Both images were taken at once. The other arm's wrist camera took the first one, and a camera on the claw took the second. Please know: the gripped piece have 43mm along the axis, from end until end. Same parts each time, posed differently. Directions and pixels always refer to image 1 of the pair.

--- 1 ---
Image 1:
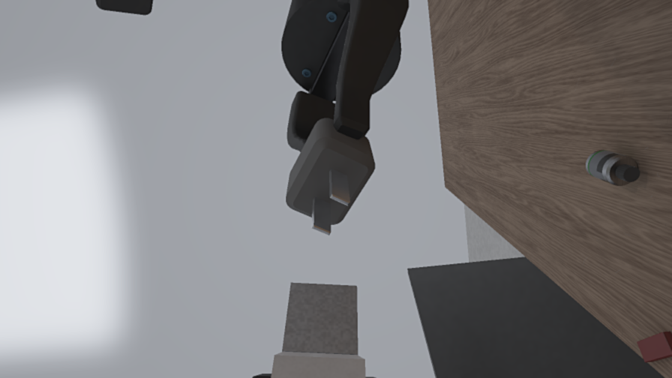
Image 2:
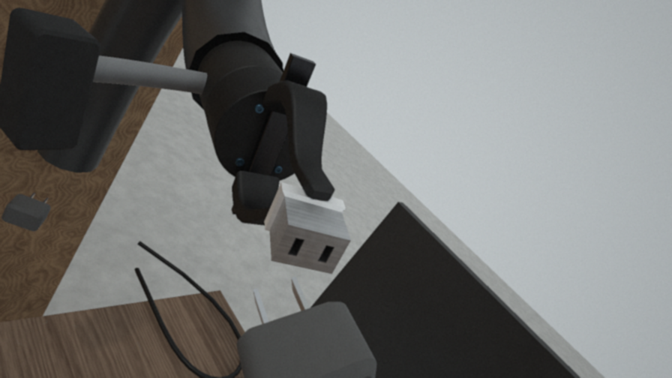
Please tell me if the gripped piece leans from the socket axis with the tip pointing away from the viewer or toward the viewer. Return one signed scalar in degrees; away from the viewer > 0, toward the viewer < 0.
-13

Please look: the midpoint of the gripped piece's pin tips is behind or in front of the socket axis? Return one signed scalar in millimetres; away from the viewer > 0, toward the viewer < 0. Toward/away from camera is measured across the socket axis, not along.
-15.7

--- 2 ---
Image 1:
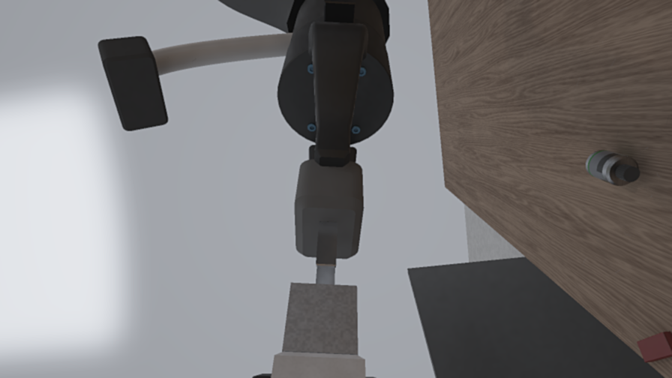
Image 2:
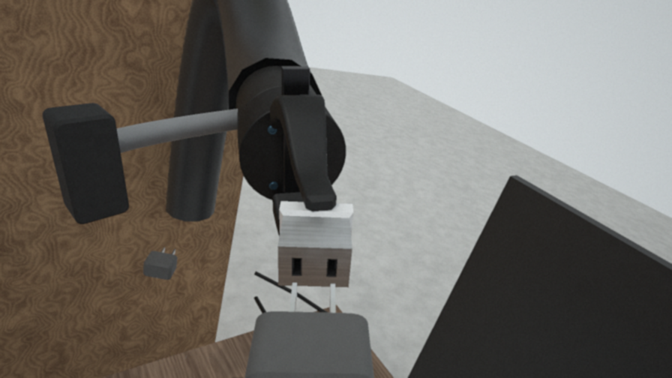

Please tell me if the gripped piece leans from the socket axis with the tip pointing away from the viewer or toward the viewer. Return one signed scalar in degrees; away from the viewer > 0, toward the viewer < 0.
0

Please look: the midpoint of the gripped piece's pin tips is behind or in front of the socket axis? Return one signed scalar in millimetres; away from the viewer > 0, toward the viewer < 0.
0.0

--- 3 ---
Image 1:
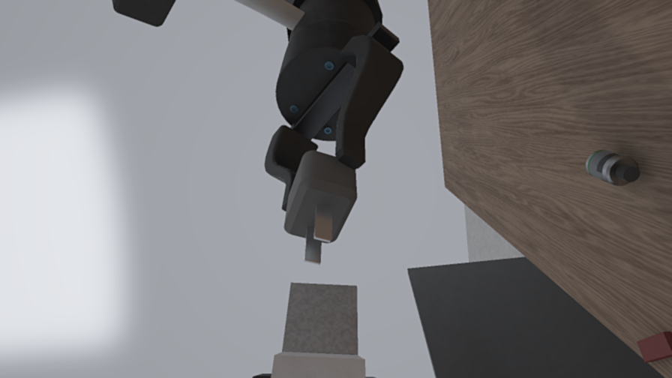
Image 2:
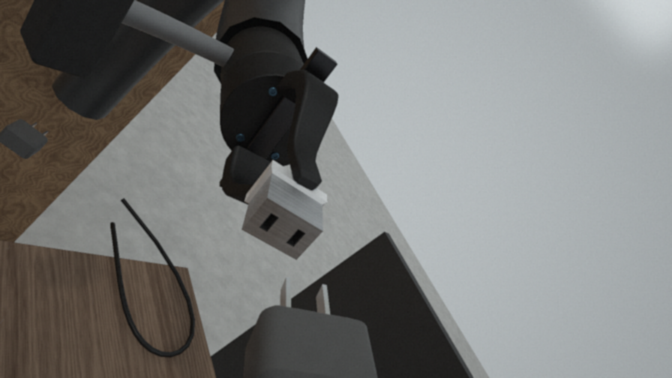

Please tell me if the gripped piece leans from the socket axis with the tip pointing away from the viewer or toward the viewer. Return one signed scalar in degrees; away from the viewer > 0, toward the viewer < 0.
-4

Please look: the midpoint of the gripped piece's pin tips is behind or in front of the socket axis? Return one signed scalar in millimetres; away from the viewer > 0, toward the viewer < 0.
+8.8

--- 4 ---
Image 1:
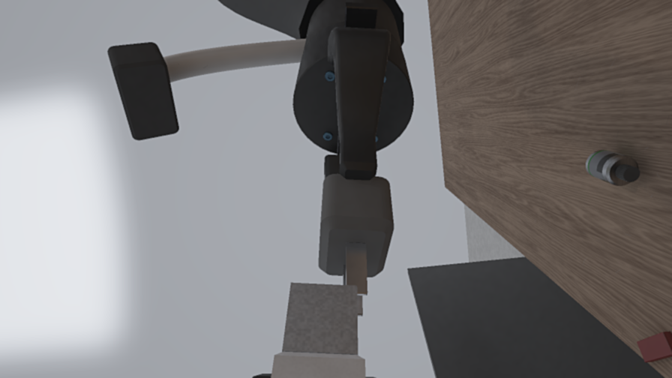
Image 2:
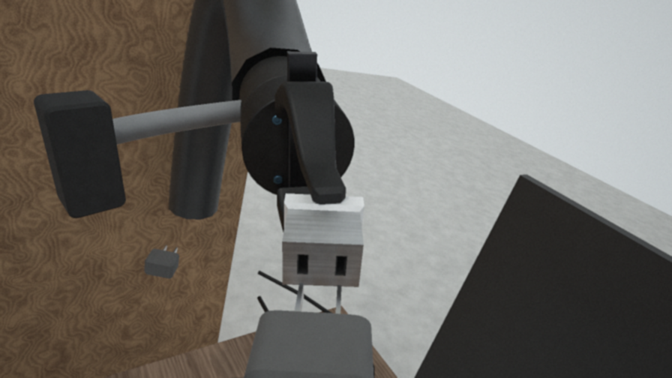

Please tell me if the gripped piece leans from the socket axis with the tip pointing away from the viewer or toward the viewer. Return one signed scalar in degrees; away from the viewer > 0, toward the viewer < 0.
+3

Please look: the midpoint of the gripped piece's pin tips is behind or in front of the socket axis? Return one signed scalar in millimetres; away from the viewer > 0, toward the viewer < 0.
+0.2

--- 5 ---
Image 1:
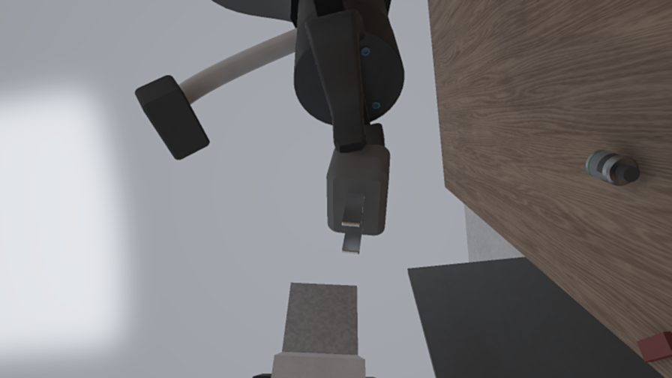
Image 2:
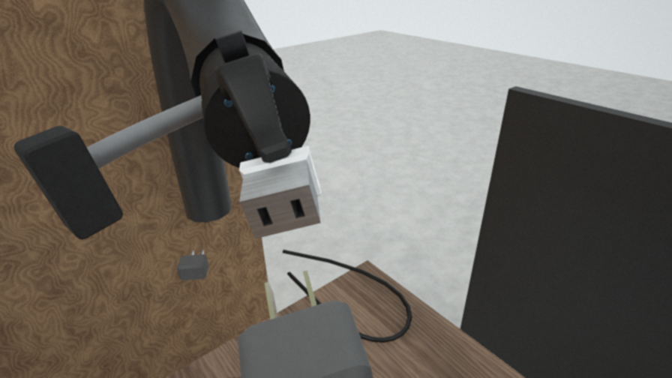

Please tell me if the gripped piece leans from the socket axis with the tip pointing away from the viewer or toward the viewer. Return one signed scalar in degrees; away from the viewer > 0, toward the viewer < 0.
-8

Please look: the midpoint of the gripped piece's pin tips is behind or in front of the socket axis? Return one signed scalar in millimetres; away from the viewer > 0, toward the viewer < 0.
+0.1
